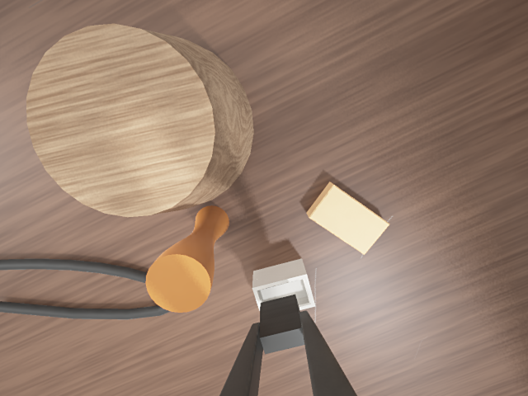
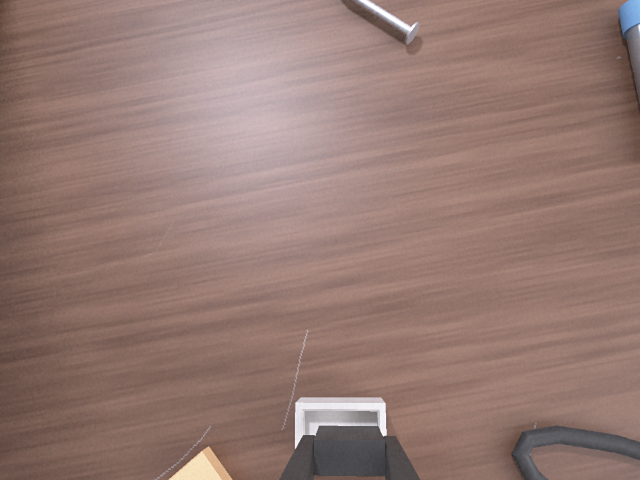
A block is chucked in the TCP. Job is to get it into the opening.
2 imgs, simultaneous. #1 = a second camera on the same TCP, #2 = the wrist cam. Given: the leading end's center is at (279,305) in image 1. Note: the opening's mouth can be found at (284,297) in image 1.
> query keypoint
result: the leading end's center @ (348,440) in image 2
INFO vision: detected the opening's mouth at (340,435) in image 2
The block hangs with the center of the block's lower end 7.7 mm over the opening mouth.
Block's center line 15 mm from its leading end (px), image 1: (281,323)
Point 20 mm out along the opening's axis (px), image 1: (286,319)
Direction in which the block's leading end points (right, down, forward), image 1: [0.00, -0.24, 0.97]
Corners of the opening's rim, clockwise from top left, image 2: (303,411), (377,411), (379,459), (302,459)
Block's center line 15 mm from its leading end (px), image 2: (349,449)
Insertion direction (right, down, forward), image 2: [0.06, 0.23, 0.97]
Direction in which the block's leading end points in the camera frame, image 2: [0.05, 0.24, 0.97]
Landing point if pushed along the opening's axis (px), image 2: (348,436)
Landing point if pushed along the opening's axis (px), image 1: (279,297)
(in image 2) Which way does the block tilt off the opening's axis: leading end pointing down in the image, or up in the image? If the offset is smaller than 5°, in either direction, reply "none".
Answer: none
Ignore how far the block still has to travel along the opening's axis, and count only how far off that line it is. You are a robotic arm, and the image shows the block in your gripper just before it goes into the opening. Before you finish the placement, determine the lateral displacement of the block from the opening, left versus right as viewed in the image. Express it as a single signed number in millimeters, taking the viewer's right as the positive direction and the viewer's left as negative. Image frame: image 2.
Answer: +3.0 mm
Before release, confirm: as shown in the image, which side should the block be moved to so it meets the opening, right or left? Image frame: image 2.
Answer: Left
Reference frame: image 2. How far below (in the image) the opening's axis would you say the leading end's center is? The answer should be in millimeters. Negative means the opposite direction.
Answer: 0.5
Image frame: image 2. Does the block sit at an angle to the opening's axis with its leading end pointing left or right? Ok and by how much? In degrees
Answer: 0°
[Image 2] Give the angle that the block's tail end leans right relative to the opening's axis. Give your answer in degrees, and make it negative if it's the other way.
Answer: 0
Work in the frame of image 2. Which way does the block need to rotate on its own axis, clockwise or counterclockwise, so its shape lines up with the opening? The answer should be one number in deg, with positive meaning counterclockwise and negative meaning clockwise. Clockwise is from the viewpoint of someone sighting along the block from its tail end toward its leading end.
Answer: 0
